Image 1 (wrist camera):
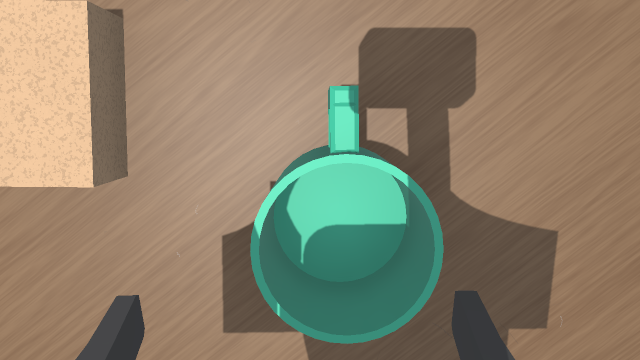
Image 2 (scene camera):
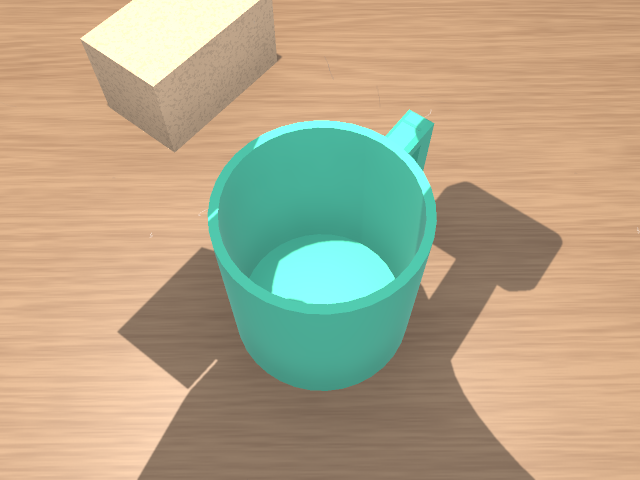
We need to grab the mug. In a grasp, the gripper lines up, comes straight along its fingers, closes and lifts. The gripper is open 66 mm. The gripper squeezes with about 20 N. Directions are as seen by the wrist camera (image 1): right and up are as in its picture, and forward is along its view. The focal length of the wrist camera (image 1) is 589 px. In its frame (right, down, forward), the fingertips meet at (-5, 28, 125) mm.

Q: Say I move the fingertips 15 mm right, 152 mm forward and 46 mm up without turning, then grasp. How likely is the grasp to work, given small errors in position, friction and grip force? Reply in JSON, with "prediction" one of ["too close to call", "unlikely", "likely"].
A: {"prediction": "unlikely"}

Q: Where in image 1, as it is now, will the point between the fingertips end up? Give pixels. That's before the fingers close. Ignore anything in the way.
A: (342, 141)

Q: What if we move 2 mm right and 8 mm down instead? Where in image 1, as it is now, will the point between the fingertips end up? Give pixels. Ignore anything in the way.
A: (304, 349)
